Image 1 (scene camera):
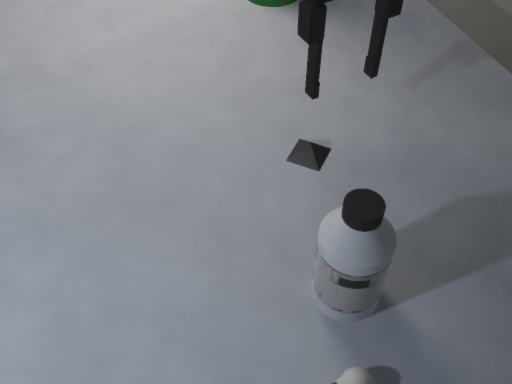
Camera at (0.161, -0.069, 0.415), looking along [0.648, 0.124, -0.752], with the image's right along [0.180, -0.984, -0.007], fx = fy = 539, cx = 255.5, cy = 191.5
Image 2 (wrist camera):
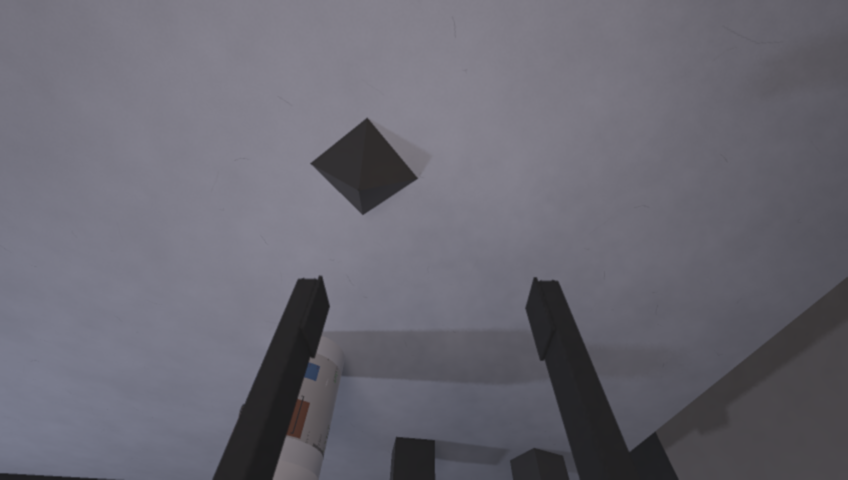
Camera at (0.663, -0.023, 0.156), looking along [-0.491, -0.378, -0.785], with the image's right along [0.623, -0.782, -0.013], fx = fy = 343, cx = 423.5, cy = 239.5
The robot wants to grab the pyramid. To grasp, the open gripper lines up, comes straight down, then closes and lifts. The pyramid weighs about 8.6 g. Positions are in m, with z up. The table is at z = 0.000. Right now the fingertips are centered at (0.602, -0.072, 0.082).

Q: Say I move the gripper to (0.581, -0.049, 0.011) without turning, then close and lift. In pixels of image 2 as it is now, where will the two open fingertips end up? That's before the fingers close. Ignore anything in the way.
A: (298, 185) and (429, 185)

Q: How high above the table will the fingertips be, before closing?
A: 0.011 m

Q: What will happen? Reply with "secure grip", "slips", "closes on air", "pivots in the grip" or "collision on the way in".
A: slips

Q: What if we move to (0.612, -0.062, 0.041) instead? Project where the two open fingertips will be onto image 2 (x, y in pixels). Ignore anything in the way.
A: (342, 185) and (508, 186)
